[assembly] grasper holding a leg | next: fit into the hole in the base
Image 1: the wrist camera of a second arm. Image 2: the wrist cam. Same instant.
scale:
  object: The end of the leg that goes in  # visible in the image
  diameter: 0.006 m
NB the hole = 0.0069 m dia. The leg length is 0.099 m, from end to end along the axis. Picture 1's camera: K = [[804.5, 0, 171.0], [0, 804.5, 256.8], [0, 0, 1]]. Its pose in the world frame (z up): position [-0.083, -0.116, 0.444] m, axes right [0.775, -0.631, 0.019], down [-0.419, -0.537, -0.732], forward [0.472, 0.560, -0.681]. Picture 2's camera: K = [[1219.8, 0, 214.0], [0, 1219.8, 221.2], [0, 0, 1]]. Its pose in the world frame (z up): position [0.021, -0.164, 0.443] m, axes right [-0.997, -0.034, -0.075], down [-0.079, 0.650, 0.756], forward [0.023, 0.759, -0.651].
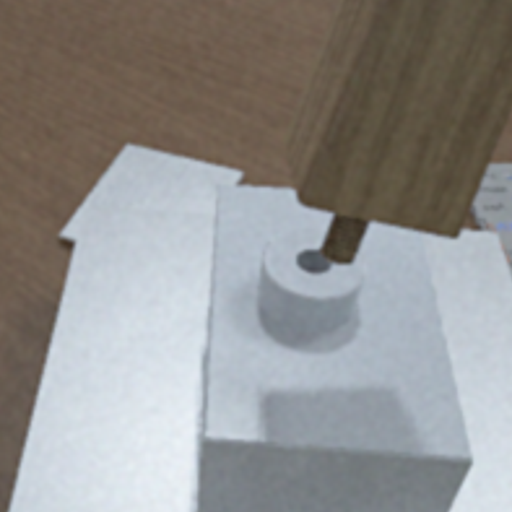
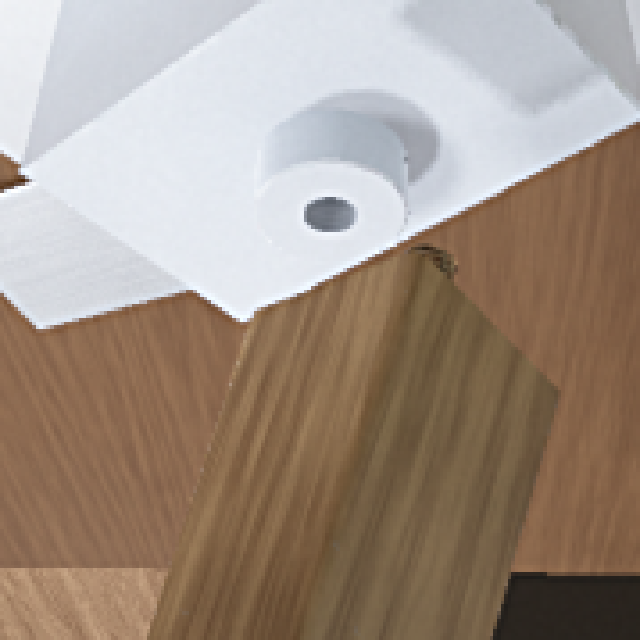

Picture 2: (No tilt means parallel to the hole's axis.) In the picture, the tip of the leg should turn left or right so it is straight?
left

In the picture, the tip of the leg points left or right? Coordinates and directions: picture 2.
right

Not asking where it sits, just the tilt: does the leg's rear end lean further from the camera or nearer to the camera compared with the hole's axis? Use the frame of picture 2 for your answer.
nearer

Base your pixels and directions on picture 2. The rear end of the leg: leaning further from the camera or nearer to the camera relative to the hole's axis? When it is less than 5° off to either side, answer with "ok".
ok

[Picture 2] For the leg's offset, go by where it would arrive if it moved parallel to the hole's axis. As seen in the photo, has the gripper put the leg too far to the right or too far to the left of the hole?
It has put it too far to the right.

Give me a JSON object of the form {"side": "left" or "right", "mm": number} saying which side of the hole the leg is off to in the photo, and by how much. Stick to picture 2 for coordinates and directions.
{"side": "right", "mm": 11.7}

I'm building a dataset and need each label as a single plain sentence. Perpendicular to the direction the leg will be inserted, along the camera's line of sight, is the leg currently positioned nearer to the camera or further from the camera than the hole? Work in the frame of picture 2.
It is positioned nearer to the camera.

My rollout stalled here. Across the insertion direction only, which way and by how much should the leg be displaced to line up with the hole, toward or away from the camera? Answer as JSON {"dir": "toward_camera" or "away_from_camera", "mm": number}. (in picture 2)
{"dir": "away_from_camera", "mm": 10.0}
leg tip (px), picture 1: (336, 255)
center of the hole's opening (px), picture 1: (313, 261)
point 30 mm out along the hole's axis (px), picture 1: (339, 127)
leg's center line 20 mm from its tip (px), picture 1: (381, 145)
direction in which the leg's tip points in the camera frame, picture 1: [-0.22, 0.82, 0.53]
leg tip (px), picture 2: (430, 260)
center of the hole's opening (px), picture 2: (330, 215)
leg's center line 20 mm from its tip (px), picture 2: (386, 404)
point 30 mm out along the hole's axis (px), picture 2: (326, 419)
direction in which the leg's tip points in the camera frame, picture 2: [0.33, -0.71, 0.62]
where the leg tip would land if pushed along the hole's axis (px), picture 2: (425, 158)
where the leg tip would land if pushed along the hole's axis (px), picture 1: (322, 321)

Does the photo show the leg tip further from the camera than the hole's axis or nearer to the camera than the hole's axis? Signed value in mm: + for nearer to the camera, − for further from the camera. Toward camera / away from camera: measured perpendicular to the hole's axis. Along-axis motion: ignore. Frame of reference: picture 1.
+14.9
